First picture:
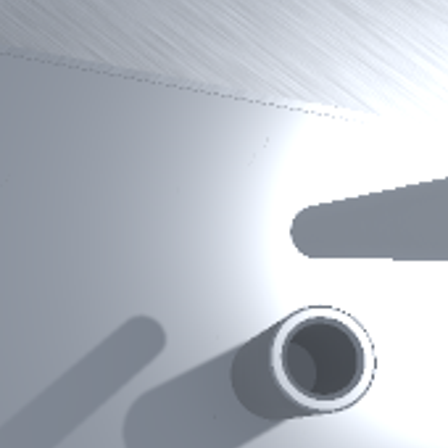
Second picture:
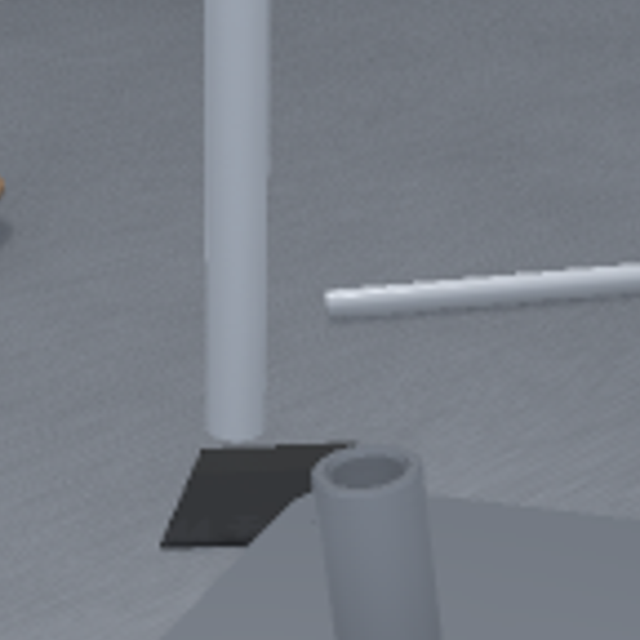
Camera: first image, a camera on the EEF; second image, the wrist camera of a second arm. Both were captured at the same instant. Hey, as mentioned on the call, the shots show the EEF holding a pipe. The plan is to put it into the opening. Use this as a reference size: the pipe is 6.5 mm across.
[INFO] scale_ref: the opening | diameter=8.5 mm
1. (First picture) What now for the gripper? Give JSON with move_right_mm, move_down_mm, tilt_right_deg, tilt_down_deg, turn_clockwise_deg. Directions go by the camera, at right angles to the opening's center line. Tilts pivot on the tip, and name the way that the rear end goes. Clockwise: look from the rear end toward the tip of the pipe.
{"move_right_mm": 0.8, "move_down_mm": 14.3, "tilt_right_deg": -1, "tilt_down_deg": -9, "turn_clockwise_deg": 0}
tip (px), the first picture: [317, 231]
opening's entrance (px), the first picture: [323, 358]
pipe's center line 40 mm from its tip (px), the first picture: [414, 222]
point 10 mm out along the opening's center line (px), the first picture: [340, 351]
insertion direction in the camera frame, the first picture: [0.04, 0.25, 0.97]
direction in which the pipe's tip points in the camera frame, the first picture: [0.03, 0.10, 0.99]
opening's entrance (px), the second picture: [366, 467]
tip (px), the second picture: [236, 427]
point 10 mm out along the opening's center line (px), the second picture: [356, 388]
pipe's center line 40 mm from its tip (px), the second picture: [236, 82]
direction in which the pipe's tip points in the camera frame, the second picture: [-0.10, 0.87, 0.48]
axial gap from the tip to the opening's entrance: 5.4 mm
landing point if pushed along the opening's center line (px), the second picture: [243, 470]
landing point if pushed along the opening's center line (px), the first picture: [309, 239]
